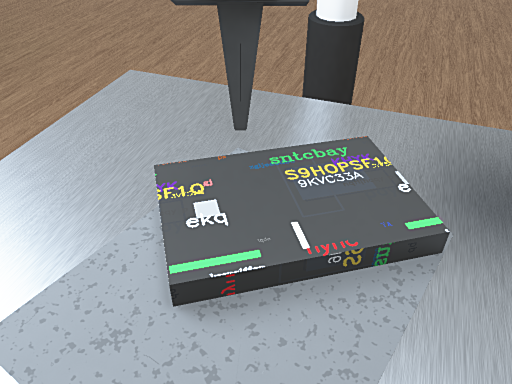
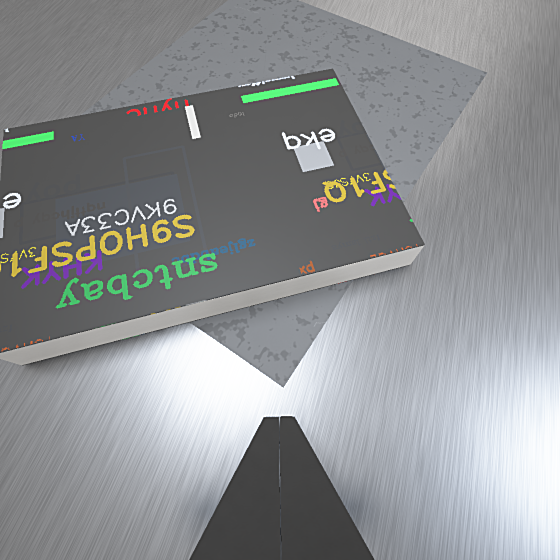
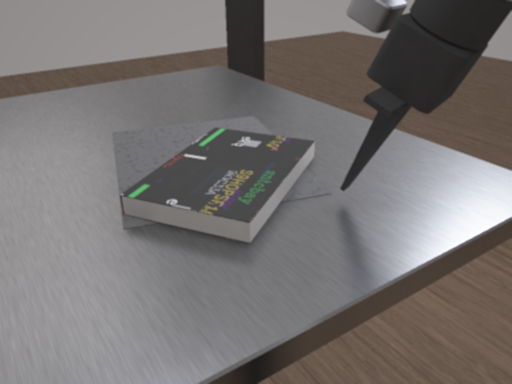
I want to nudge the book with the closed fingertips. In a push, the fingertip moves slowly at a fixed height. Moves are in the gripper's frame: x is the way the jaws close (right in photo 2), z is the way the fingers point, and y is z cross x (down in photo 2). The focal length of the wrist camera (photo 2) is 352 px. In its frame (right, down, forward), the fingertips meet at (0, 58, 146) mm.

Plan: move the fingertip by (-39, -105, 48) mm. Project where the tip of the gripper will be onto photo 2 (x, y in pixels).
(204, 197)

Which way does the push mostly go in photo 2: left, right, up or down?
up

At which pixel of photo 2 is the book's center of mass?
(200, 195)

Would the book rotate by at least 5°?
No
